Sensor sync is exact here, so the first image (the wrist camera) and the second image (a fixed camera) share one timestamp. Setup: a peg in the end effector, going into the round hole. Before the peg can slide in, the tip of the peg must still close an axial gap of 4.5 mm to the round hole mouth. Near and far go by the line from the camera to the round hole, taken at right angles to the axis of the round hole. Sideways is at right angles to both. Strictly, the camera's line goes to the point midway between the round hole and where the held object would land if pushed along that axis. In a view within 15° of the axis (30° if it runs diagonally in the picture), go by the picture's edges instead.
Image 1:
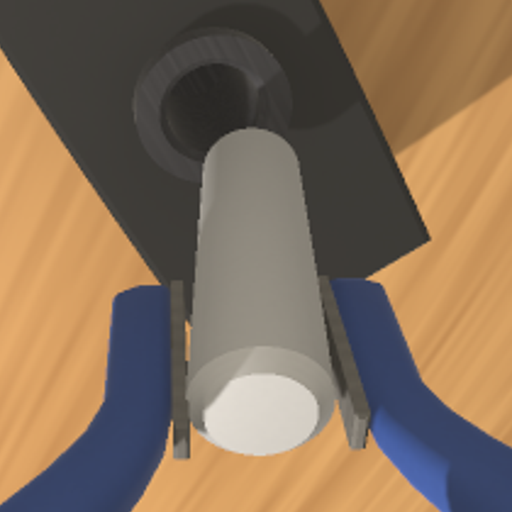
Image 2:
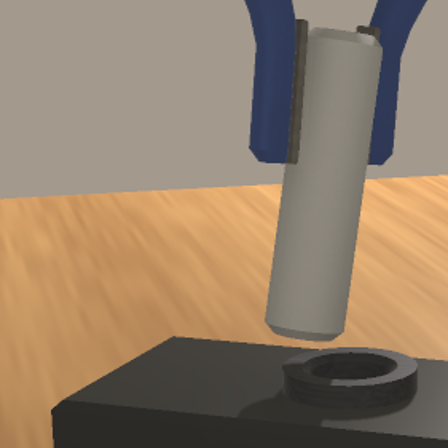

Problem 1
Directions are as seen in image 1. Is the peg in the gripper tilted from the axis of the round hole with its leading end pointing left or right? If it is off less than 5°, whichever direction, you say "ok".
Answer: right
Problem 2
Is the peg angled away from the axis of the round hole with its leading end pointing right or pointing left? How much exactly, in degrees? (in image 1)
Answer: right, 11°
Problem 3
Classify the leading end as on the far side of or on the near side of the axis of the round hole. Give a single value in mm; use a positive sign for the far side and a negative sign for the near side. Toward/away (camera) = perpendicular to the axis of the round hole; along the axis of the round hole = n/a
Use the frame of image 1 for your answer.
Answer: 7.9
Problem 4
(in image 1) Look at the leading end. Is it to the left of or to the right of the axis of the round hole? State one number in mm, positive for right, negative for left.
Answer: 0.9
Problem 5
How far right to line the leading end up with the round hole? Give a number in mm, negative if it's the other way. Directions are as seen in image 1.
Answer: -0.9
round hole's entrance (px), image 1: [215, 111]
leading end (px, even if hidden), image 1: [250, 167]
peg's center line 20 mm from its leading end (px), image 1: [254, 241]
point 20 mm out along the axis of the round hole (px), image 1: [246, 173]
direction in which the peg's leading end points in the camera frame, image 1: [0.04, -0.33, 0.94]
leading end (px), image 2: [303, 335]
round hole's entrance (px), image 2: [350, 365]
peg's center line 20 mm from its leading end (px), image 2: [319, 215]
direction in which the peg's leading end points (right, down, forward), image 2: [-0.14, 0.98, 0.12]
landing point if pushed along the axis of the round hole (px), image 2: [303, 362]
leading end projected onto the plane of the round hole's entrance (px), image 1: [243, 153]
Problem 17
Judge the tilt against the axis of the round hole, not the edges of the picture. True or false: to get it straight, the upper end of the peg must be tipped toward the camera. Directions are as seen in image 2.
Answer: True
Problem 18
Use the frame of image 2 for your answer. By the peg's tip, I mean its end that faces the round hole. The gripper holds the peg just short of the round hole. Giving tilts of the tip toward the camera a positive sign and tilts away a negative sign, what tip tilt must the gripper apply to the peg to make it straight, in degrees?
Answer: -8°
